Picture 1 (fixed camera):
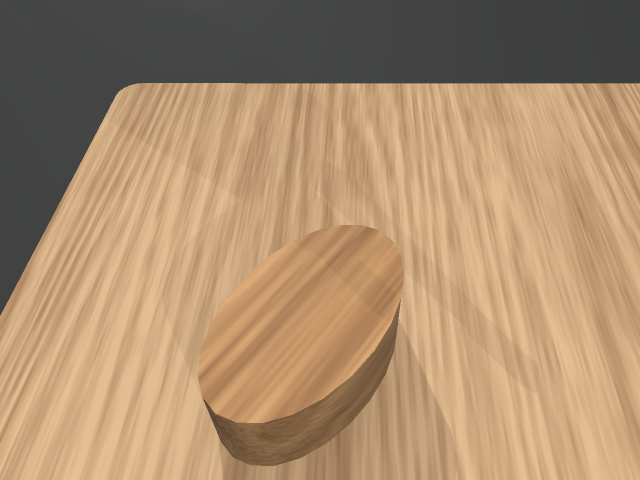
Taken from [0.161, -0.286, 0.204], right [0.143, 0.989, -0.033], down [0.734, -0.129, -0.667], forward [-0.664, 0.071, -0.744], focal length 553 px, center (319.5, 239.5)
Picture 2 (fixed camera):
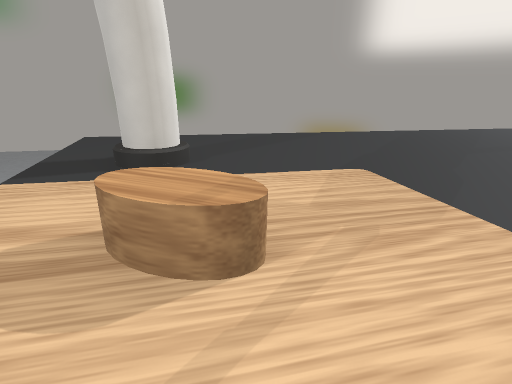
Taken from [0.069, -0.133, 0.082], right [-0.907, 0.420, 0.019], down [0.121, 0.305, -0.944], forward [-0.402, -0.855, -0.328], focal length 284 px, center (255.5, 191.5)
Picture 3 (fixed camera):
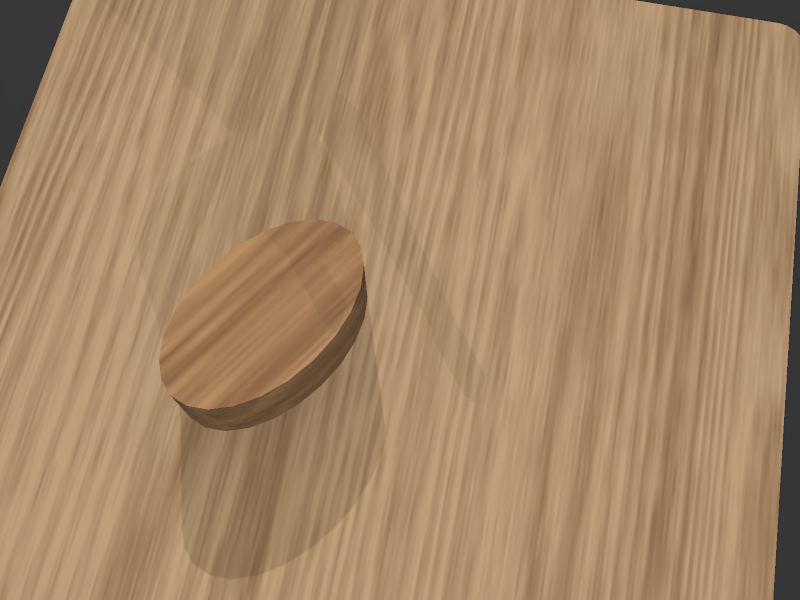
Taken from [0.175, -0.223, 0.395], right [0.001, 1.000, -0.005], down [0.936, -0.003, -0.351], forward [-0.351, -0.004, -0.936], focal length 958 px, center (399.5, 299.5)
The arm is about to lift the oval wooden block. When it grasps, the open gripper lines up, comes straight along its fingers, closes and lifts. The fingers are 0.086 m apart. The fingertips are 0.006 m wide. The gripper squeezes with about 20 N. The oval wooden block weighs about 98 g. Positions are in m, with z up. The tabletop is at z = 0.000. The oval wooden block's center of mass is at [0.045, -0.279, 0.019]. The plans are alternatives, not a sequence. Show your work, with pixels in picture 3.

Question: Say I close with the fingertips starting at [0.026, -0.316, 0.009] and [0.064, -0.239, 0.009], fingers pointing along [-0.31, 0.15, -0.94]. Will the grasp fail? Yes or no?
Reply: Open fingertips: [189, 291] and [367, 376]
Their height above the table: 0.009 m
Way in: clear.
The fingers overlap it by 0.031 m from their tips.
Width at the pads: 0.060 m
Once gripped, the pads press on it about 5° from head-on.
Weight: about 98 g
Center of mass: [269, 326]
The pads can hold that.
Answer: No

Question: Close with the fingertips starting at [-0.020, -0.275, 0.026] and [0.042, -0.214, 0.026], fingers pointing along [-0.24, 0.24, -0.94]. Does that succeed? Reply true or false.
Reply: Open fingertips: [284, 179] and [425, 312]
Their height above the table: 0.026 m
Way in: clear.
The fingers overlap it by 0.013 m from their tips.
They meet a corner or a slope.
That's too steep for friction to hold.
Answer: false
